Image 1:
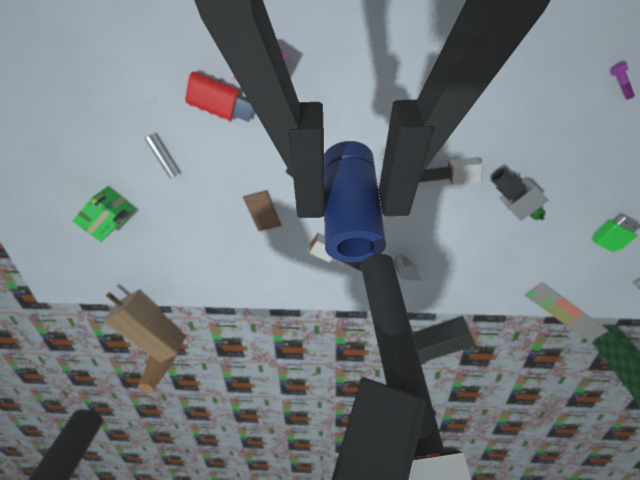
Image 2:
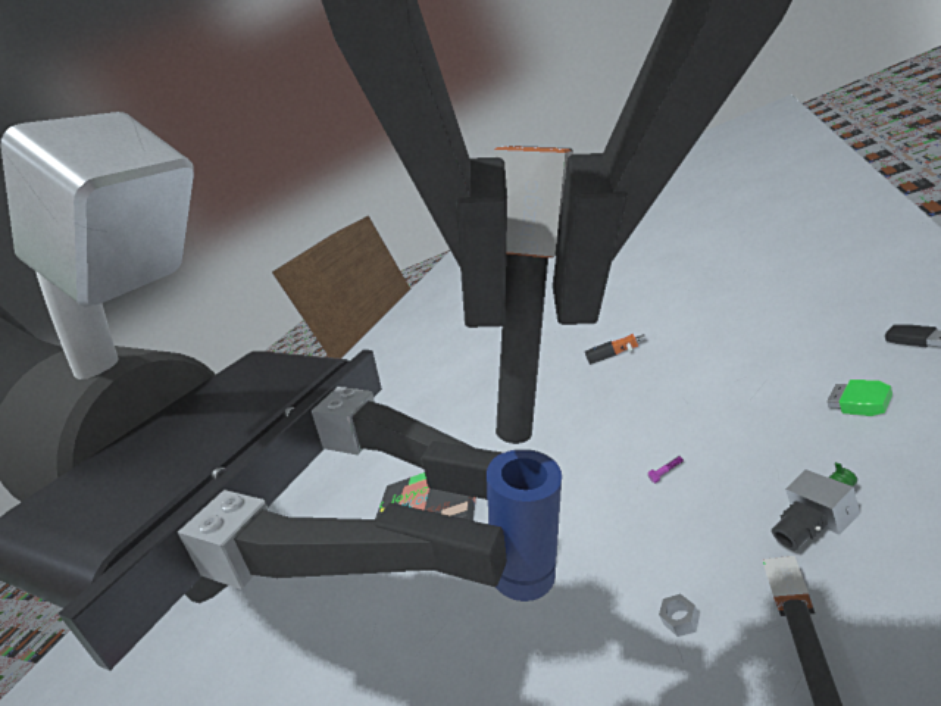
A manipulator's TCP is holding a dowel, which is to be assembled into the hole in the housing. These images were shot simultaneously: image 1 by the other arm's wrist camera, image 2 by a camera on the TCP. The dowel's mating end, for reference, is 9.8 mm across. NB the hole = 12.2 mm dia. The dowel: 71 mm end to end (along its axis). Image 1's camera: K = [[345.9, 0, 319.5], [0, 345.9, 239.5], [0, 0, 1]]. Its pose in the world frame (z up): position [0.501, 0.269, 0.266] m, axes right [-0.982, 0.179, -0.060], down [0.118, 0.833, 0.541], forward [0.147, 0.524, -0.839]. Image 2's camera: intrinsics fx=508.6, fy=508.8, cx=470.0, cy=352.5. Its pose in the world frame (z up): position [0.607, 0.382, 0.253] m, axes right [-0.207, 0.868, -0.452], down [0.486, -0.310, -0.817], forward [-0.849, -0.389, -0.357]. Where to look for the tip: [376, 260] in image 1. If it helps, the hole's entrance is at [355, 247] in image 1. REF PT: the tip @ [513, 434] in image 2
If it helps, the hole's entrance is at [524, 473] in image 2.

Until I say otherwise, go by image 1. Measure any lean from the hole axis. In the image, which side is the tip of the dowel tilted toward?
Left
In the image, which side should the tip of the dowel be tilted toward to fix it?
Right
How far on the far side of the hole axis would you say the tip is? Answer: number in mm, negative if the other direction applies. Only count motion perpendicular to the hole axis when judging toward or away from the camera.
-4
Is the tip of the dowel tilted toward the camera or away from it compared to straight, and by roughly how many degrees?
Toward the camera, 3°
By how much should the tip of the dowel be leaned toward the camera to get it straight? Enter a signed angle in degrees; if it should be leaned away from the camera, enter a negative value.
-3°
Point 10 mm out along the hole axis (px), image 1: [357, 275]
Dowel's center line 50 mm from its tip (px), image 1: [423, 454]
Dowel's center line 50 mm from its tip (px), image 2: [527, 248]
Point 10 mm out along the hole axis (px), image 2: [524, 443]
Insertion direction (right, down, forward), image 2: [0.04, 0.87, 0.49]
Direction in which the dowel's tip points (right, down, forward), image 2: [-0.03, 0.91, 0.41]
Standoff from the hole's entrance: 8 mm
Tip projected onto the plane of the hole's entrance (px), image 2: [513, 456]
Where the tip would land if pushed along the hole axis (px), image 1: [373, 239]
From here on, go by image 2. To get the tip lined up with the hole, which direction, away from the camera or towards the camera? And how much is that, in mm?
Towards, 6 mm
